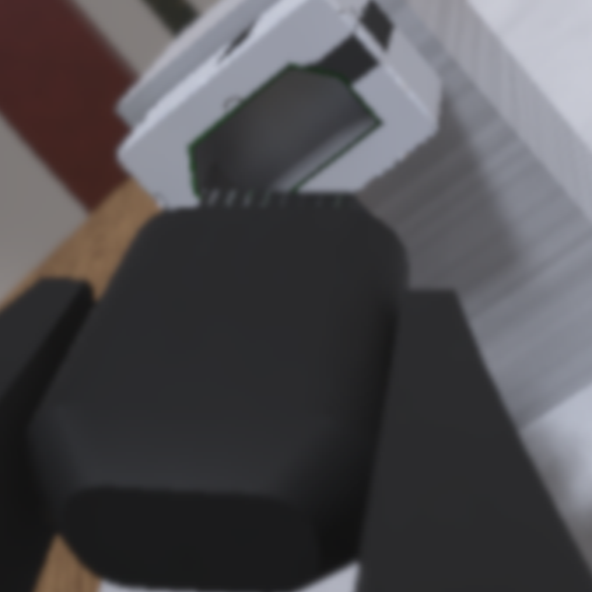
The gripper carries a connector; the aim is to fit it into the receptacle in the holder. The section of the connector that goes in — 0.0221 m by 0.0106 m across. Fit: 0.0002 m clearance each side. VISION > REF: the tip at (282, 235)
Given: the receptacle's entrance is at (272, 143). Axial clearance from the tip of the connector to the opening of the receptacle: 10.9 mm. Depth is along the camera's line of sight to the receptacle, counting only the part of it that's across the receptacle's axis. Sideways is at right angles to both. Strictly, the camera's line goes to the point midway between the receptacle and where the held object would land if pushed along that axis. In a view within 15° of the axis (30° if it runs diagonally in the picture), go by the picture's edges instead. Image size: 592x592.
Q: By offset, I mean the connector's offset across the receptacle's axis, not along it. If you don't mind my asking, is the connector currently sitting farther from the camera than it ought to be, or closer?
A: farther

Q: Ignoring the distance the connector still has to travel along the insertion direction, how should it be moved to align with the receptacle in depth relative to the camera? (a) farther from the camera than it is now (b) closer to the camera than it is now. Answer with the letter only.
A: b

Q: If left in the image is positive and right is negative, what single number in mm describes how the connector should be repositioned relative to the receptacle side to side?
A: +5 mm

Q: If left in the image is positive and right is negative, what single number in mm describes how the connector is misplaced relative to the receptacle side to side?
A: -5 mm

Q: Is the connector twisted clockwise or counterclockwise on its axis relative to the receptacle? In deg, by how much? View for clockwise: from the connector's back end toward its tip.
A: 38 deg clockwise

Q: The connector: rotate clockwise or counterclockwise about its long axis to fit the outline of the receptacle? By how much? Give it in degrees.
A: 38 deg counterclockwise

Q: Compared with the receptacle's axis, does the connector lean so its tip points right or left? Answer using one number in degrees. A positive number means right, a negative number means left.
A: -1

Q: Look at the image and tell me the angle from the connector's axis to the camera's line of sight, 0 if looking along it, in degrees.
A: 28

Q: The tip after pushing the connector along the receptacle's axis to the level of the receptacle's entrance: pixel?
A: (298, 192)

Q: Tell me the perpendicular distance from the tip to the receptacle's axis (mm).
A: 7
